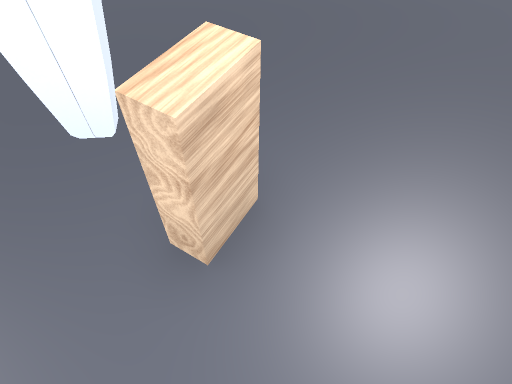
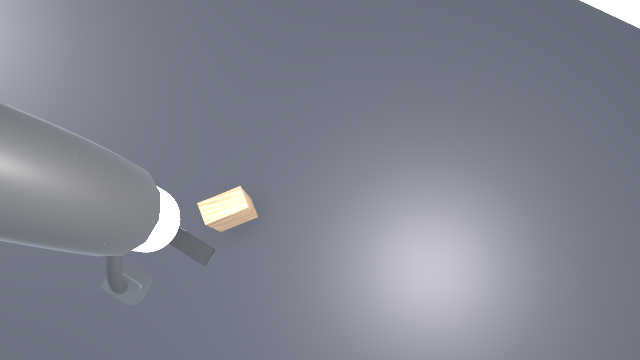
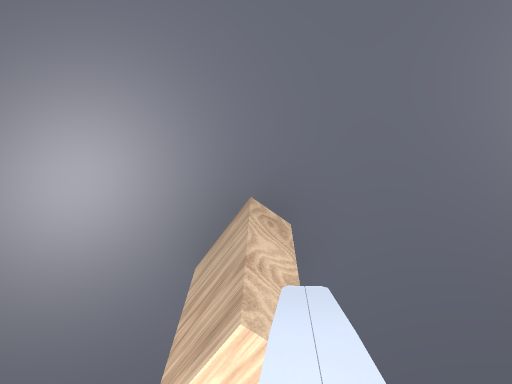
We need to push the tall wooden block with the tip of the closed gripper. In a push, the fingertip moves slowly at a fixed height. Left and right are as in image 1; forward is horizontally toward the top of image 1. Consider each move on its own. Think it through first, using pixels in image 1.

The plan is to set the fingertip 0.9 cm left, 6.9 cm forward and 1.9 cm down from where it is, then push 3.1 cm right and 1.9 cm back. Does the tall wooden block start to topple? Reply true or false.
Center of mass: (207, 160)
Path: (133, 48) to (204, 76)
The push is 10.5 cm up, and the edge of the base is 1.4 cm past the center of mass.
Tipping takes table friction over about 0.1, and most tables have more.
Answer: true

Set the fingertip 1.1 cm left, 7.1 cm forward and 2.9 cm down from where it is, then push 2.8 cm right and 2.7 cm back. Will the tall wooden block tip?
Center of mass: (207, 160)
Path: (137, 65) to (194, 106)
The push is 9.5 cm up, and the edge of the base is 1.4 cm past the center of mass.
Tipping takes table friction over about 0.1, and most tables have more.
Answer: Yes
